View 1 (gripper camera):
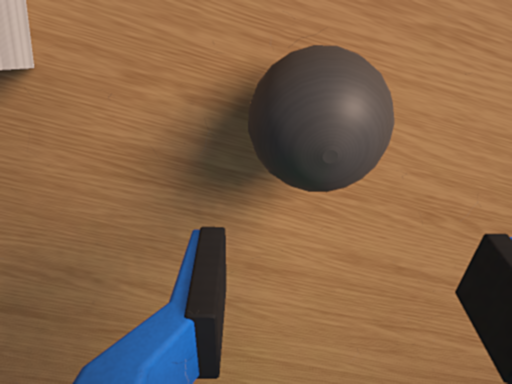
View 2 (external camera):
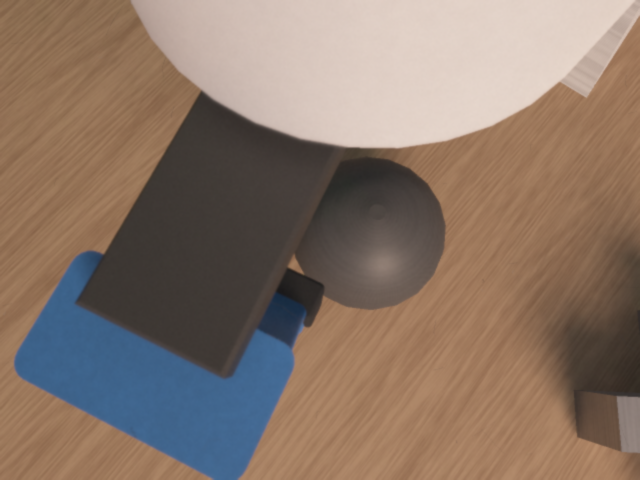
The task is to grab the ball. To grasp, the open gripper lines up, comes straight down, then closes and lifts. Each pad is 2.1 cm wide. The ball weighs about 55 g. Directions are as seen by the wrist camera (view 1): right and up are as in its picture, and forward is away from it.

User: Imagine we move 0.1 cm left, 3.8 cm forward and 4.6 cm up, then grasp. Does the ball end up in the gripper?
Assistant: Yes.

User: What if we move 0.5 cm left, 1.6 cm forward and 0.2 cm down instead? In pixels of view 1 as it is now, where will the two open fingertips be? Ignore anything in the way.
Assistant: [215, 254] and [425, 259]

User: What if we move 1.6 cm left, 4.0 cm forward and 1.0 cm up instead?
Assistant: [192, 215] and [369, 220]

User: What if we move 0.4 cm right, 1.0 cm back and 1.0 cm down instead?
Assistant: [237, 306] and [504, 311]
